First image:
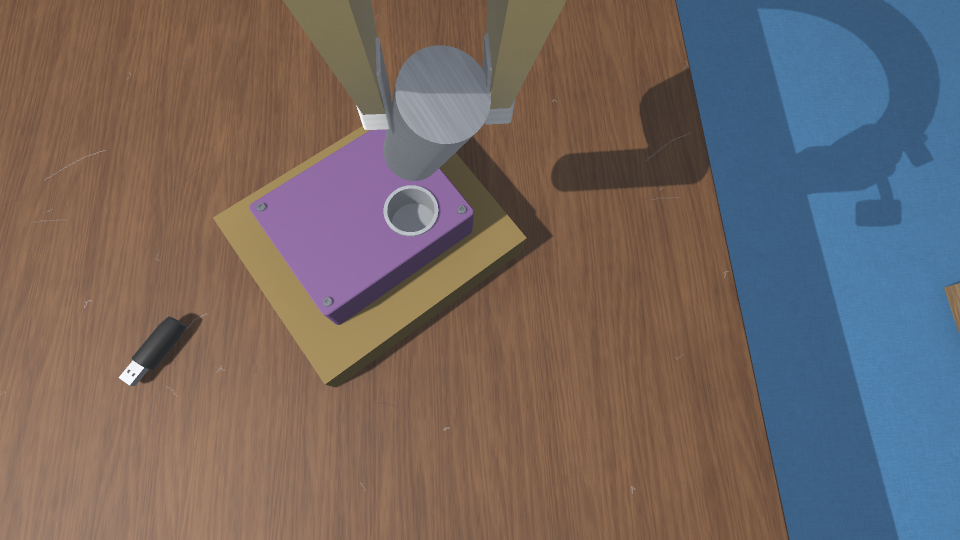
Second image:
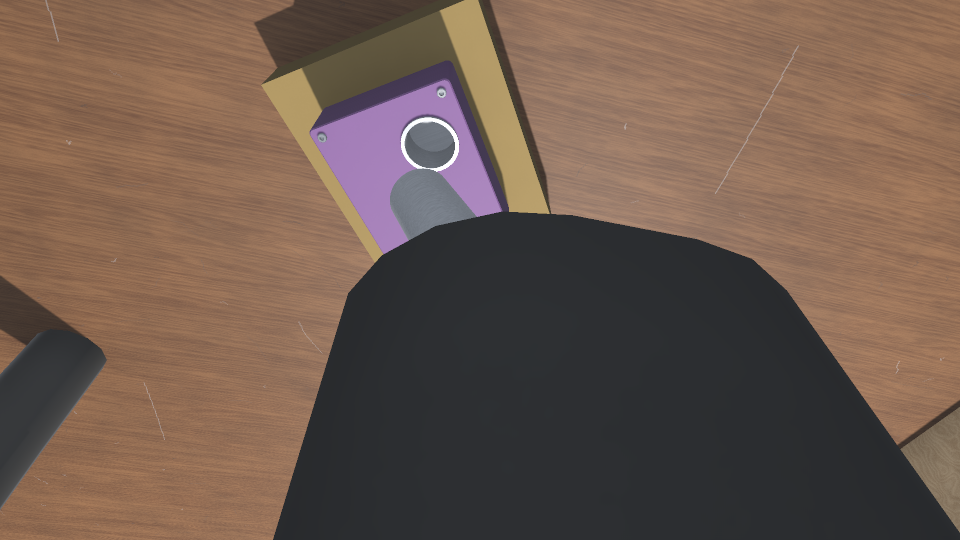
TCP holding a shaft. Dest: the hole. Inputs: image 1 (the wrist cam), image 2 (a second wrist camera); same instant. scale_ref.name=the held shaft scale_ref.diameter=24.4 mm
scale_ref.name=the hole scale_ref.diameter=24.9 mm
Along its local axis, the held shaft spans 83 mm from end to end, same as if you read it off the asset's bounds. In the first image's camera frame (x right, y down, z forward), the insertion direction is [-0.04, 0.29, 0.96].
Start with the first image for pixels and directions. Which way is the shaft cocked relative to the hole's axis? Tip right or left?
Left

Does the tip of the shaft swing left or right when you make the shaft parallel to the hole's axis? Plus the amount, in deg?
6.3° right

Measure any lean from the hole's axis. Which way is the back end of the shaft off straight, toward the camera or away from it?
Toward the camera, by 21.7°.

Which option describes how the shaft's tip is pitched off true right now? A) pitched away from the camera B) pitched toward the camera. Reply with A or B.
A

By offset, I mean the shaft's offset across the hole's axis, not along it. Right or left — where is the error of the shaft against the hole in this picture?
Right

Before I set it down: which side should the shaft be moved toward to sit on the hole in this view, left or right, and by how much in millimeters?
Left, 6.2 millimeters
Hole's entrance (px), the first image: (411, 210)
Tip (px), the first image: (413, 151)
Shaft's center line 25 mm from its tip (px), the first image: (419, 139)
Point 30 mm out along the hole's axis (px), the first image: (405, 184)
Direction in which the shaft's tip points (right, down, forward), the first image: [-0.22, -0.06, 0.97]
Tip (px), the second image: (420, 197)
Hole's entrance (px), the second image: (429, 145)
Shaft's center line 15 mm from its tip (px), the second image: (431, 214)
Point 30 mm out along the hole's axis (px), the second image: (424, 175)
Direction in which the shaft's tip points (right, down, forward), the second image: [-0.38, -0.52, 0.76]
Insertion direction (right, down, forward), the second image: [0.00, -0.63, 0.78]
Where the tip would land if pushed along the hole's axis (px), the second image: (431, 133)
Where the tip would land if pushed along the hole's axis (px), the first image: (422, 209)

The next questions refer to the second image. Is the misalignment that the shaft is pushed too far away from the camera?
No
